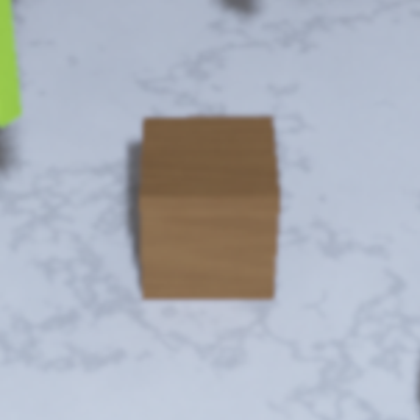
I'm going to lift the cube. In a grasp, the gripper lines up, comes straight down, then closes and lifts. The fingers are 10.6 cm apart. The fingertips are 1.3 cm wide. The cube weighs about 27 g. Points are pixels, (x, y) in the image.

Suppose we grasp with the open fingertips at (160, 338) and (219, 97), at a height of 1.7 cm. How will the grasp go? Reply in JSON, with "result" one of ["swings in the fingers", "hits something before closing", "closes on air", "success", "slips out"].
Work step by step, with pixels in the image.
Way in: clear.
The fingers overlap it by 1.9 cm from their tips.
Width at the pads: 3.6 cm
Once gripped, the pads press on it about 5° from head-on.
Weight: about 27 g
Center of mass: (208, 207), 0.4 cm horizontally from the middle of where it's gripped
The pads can hold that.
Answer: {"result": "success"}
